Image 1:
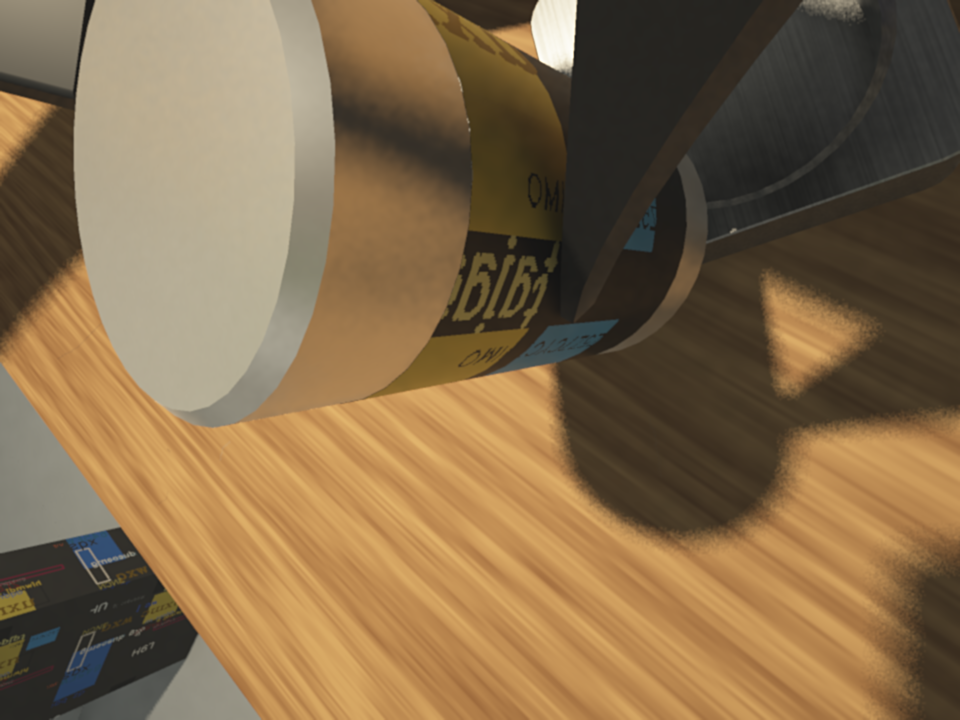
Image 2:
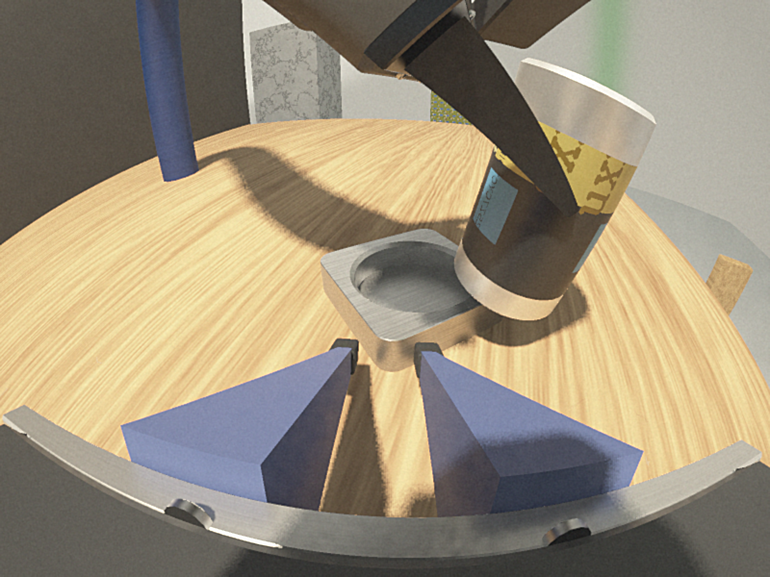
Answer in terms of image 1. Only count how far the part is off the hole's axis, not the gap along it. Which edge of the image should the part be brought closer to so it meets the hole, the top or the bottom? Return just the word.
top
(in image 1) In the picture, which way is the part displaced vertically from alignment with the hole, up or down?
Down
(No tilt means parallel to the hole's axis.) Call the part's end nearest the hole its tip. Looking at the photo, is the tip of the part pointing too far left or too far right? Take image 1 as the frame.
It's pointing too far right.
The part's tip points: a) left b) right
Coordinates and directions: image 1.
b
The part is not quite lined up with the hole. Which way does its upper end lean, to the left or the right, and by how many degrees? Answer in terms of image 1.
To the left, 10°
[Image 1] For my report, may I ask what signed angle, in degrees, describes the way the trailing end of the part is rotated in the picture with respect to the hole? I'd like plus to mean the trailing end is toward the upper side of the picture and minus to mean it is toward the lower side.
-7°
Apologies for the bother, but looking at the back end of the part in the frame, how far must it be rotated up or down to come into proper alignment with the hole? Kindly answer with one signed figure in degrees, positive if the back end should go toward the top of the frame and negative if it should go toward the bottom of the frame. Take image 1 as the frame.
+7°
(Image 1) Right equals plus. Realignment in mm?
24.5 mm
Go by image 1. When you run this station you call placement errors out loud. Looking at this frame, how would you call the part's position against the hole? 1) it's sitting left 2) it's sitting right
1
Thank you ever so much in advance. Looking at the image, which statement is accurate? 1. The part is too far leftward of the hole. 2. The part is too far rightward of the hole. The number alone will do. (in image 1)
1
